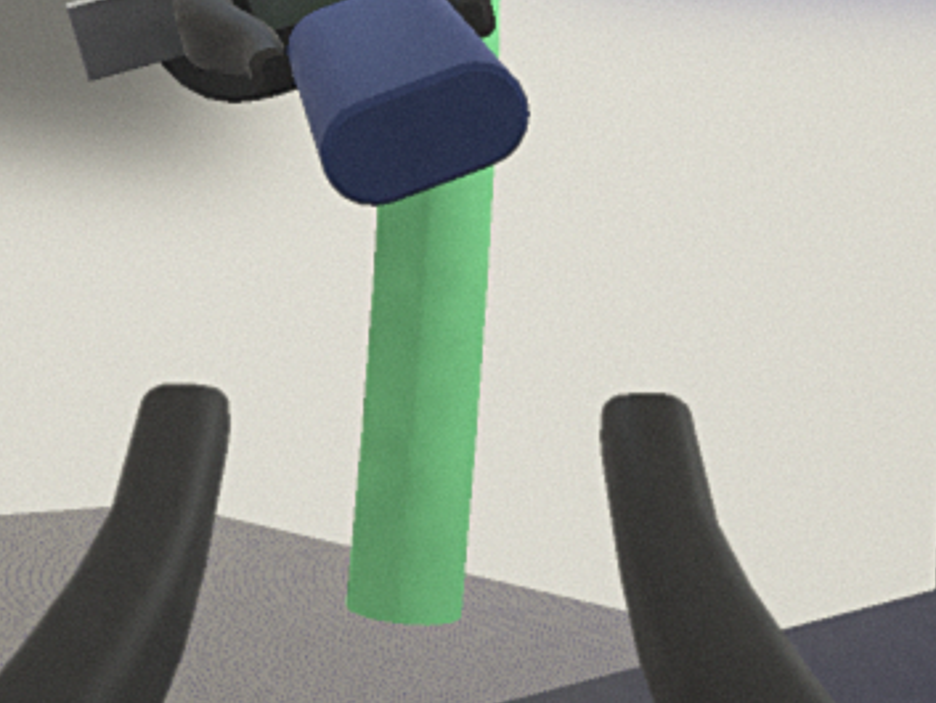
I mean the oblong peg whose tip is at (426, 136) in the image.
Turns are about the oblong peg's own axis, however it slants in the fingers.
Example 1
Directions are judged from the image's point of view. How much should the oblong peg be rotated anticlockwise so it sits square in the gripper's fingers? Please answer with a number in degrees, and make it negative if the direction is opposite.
-5

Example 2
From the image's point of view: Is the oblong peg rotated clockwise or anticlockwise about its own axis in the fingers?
Anticlockwise
